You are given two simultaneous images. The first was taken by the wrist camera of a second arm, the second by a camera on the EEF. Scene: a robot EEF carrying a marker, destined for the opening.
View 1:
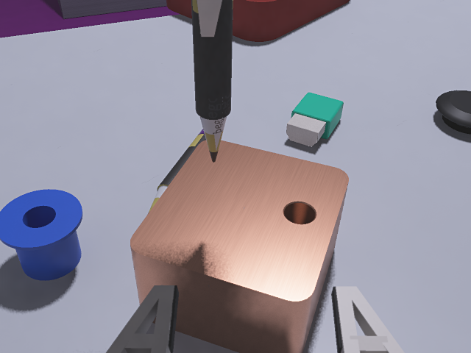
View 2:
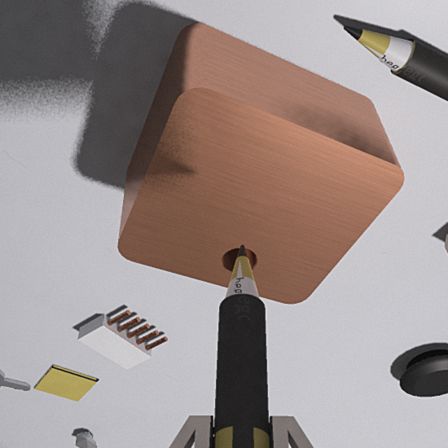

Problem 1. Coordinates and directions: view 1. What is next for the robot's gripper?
Tilt the marker's rear end 4° to the far side, pivoting on its leading end. Shift the marker 37.7 mm right and 7.5 mm to the far side. Then push it straight in.
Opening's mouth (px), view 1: [299, 212]
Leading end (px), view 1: [213, 161]
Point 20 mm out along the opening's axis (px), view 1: [304, 178]
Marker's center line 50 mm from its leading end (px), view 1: [212, 50]
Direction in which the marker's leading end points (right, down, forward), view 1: [-0.02, 0.72, 0.69]
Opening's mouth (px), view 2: [239, 261]
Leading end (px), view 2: [242, 246]
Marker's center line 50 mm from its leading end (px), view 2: [241, 382]
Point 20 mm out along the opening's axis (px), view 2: [242, 298]
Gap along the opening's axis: 31.9 mm
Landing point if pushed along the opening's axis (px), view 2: [236, 183]
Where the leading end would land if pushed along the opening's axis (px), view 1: [214, 218]
